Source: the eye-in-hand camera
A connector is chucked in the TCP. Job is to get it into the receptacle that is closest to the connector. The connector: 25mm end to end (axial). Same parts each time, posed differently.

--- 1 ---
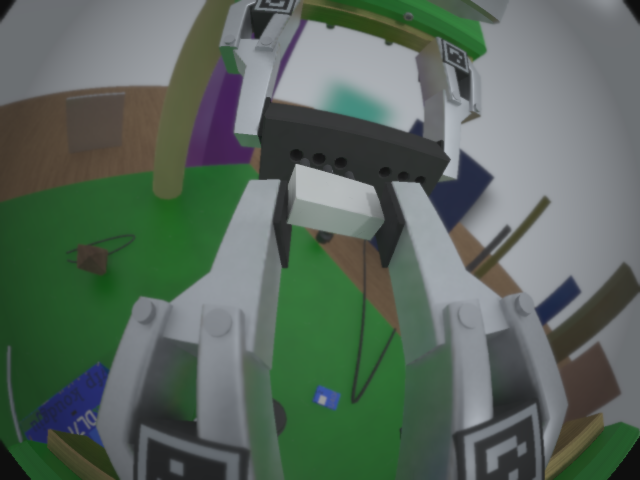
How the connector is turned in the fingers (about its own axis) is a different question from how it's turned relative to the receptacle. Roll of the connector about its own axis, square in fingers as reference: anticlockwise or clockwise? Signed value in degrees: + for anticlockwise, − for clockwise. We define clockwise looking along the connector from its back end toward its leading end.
-21
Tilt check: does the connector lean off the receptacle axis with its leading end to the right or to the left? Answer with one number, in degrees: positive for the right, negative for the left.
-3
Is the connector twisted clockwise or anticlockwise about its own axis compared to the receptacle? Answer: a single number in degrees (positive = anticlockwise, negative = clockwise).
-9
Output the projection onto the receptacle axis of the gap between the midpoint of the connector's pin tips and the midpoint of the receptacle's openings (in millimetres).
5.0

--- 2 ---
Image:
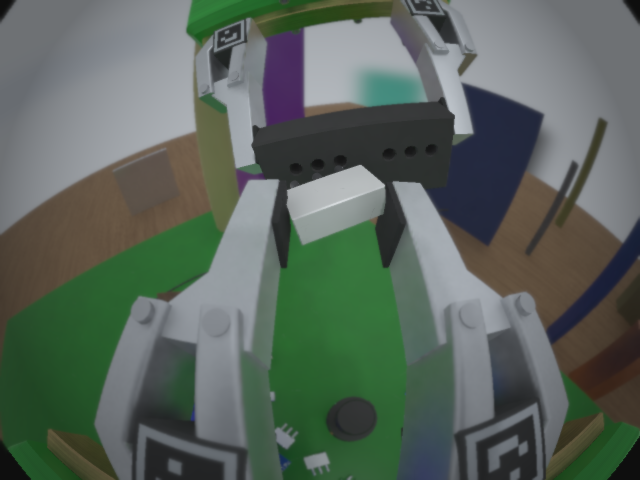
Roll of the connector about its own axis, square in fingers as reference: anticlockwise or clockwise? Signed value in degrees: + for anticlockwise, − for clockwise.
+14
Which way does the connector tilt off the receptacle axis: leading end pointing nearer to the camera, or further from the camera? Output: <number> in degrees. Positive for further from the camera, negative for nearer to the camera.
+11
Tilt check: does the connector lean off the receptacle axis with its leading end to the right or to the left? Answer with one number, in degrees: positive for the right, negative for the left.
-16
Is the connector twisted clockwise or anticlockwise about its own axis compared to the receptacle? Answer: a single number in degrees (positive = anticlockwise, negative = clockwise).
0
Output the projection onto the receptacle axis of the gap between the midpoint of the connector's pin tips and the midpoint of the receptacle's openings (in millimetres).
4.6

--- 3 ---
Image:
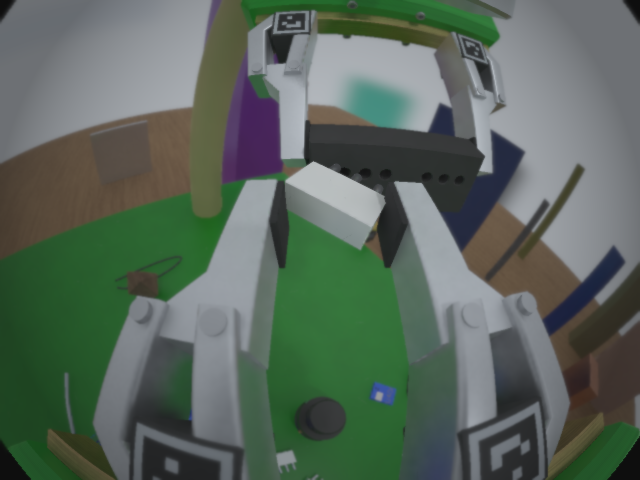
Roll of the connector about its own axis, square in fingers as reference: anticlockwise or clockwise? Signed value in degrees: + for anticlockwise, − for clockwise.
-13
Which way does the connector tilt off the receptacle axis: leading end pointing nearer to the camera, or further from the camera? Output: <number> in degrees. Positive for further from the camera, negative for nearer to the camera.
+17
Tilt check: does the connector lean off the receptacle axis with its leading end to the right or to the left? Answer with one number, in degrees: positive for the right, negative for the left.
+25
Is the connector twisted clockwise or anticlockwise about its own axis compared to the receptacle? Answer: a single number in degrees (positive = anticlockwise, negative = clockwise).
-11
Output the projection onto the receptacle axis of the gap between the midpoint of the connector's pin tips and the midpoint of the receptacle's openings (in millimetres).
7.5

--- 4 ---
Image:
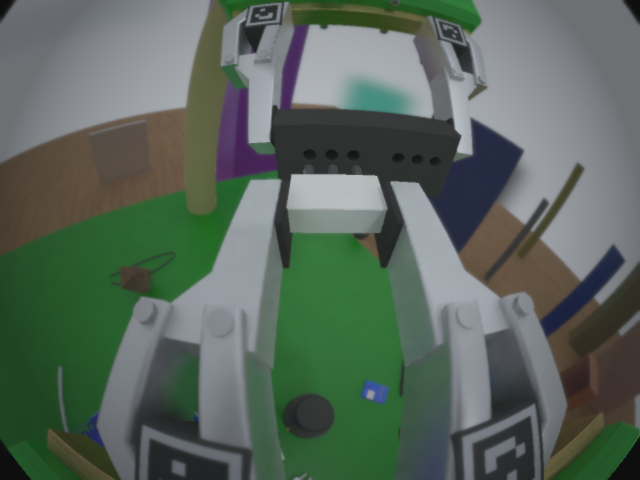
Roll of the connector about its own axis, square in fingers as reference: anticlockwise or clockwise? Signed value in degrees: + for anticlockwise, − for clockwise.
0
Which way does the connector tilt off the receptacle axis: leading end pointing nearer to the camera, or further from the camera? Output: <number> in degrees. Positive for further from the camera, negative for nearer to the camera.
0
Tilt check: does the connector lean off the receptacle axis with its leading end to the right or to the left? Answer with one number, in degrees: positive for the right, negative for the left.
0
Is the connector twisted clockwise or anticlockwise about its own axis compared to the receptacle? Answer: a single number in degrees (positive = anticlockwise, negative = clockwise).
0
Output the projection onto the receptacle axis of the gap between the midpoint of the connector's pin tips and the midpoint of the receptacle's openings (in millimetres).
8.8

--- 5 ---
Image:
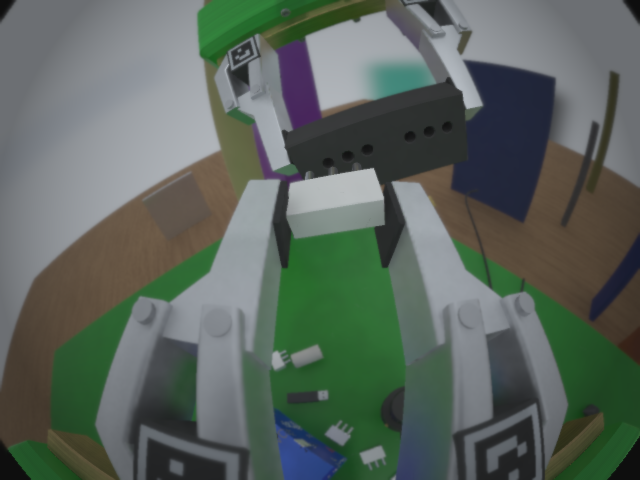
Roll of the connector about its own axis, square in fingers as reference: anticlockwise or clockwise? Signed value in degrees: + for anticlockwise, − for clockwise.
+14
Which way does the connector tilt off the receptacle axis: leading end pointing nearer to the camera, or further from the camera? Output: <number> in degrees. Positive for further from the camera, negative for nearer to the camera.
+2
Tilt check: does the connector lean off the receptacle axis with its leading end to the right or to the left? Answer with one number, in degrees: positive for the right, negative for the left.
0
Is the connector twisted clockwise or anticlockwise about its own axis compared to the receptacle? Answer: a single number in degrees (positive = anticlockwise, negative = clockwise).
-10
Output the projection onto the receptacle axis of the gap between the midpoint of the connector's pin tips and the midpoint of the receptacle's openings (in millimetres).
12.0
